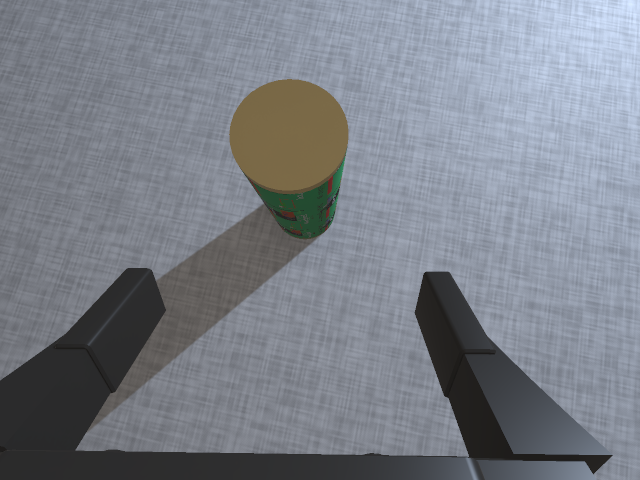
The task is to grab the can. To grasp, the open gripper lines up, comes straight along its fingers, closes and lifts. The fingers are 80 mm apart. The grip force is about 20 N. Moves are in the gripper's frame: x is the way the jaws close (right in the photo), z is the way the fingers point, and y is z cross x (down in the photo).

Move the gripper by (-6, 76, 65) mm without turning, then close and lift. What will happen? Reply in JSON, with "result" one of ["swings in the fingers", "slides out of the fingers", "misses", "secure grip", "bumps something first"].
{"result": "misses"}
